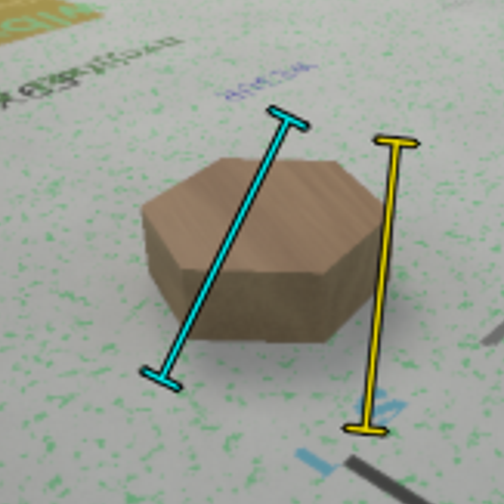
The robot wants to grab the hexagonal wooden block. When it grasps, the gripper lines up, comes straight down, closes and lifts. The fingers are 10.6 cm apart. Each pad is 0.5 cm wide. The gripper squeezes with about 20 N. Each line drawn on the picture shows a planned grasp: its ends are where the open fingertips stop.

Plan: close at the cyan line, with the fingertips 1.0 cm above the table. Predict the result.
It's held firmly, and lifts cleanly.
